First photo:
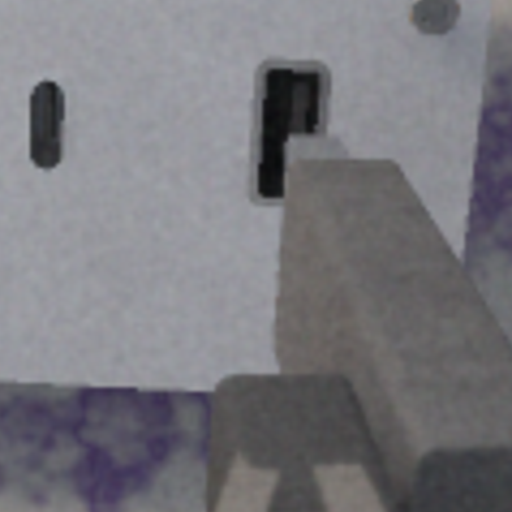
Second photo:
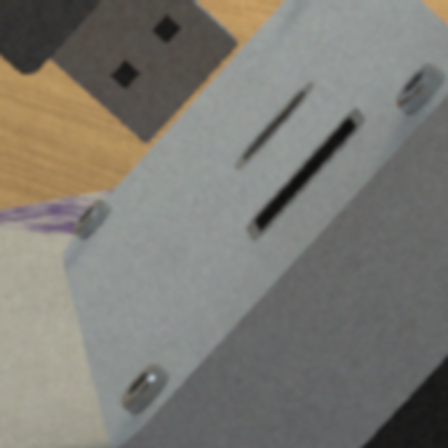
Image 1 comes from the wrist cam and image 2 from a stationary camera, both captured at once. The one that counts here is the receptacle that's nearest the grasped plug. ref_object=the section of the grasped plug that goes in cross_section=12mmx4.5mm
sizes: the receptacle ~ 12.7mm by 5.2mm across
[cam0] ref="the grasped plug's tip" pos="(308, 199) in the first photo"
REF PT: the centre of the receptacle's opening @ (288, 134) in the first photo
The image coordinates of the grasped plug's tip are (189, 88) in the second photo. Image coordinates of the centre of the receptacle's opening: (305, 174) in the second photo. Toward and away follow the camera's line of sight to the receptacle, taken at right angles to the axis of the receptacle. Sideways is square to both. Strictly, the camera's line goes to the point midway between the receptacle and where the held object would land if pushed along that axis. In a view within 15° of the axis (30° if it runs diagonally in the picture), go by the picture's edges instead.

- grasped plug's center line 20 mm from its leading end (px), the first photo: (354, 301)
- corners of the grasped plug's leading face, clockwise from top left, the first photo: (287, 133), (339, 133), (327, 263), (277, 263)
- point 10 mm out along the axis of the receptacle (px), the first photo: (297, 173)
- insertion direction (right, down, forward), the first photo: [0.11, -0.23, 0.97]
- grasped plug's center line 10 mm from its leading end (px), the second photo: (105, 13)
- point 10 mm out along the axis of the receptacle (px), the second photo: (222, 100)
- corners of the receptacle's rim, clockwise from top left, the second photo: (349, 115), (358, 126), (260, 233), (253, 220)
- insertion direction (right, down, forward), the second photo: [0.72, 0.61, 0.32]
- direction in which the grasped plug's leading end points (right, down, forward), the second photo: [0.70, 0.59, 0.40]
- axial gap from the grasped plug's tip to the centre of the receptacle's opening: 13.0 mm
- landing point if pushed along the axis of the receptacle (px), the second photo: (297, 186)
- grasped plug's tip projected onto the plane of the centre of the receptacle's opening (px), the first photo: (296, 146)
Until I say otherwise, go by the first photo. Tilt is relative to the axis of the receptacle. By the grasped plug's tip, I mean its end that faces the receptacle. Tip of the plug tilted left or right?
Left
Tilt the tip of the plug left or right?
Right
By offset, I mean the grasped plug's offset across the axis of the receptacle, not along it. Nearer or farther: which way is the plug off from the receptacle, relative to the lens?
Farther
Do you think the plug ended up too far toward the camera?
No
